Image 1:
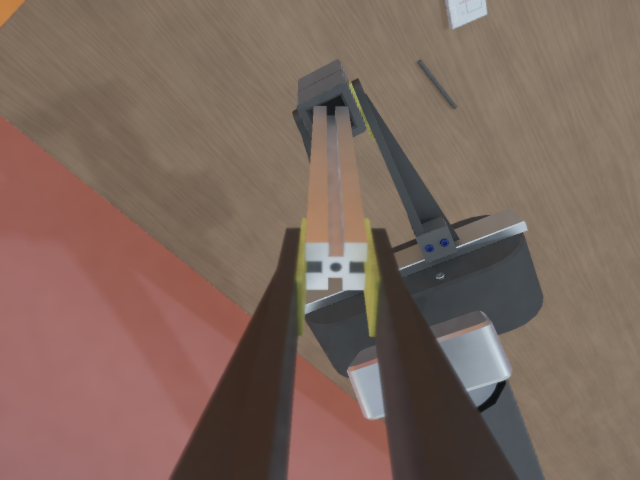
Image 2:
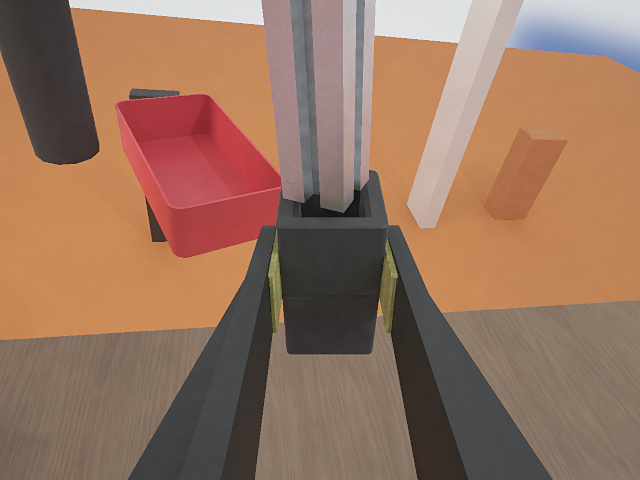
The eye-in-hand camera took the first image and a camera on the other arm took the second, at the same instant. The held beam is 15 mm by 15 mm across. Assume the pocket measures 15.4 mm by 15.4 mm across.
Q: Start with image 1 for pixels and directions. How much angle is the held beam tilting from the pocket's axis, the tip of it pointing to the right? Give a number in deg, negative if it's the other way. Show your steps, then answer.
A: Tip at (330, 122)
50 mm back along its center line: (332, 173)
If it were straight, that would be at (337, 171)
The difference has a component of 5.3 px to the left
At about 2.85 px/mm, that's 5.3 / 2.85 = 1.9 mm
Its tail end leans asin(1.9 / 50) = 2° that way, so its tip points to the right
Final answer: 2

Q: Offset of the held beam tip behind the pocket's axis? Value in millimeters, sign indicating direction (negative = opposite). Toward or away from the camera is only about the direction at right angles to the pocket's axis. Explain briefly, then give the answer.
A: Image 1: tip at (330, 122), pocket at (332, 118)
Image 2: tip at (326, 188), pocket at (331, 195)
Let g be the gap along the axis, d the offset away from image 1's camera, and s the offset to the right in image 1
s ≈ -0.9 mm
In image 1 it looks 1.6 mm out along the axis: 0.32 g + 0.95 d + 0.01 s = 1.6
In image 2 it looks 1.6 mm out along the axis: 0.84 g - 0.53 d - 0.14 s = 1.6
Solving: g = 2.3 mm, d = 0.9 mm
Final answer: 0.9

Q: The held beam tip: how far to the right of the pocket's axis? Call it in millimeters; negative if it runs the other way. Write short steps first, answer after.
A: Tip at (330, 122), pocket at (332, 118)
Gap along the axis ≈ 2.4 mm
Pushed straight in, it lands at (330, 121)
Its miss has a component of 1.9 px to the left
Scale that way ≈ 2.22 px/mm
Offset = 1.9 / 2.22 = 0.9 mm
Final answer: -0.9

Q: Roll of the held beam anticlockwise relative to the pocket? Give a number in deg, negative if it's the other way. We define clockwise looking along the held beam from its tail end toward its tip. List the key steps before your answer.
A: Across its tip, its midline runs from (313, 122) to (347, 123)
Matched to the pocket, that would run from (315, 130) to (346, 115)
So it's rolled about 26° clockwise
Final answer: -26
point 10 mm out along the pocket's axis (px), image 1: (333, 126)
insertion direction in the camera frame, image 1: [-0.03, -0.57, 0.82]
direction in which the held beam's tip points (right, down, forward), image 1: [0.01, -0.58, 0.82]
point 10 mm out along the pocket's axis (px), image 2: (332, 157)
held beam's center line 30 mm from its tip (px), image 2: (322, 52)
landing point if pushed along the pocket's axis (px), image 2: (326, 197)
